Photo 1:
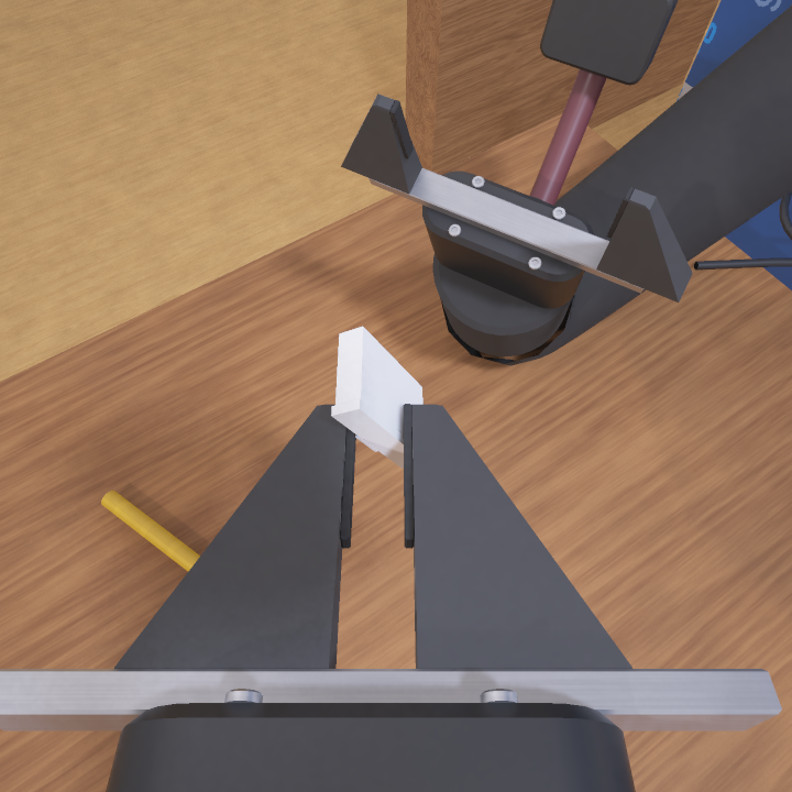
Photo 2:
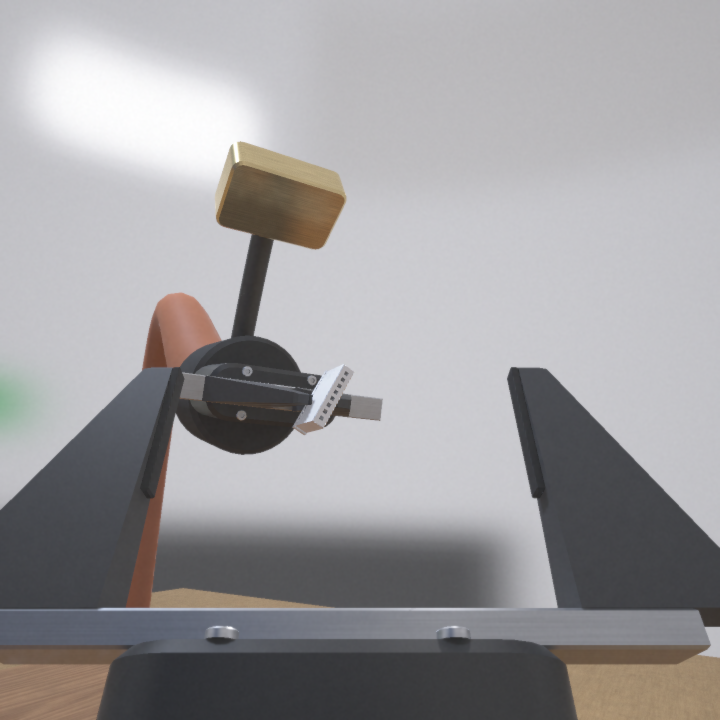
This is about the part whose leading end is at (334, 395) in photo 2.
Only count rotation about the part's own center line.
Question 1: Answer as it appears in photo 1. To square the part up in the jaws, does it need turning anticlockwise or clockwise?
Clockwise
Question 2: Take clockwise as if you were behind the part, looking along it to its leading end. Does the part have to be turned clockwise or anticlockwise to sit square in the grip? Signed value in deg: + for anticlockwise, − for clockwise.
-28
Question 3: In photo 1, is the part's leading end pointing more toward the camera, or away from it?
Away
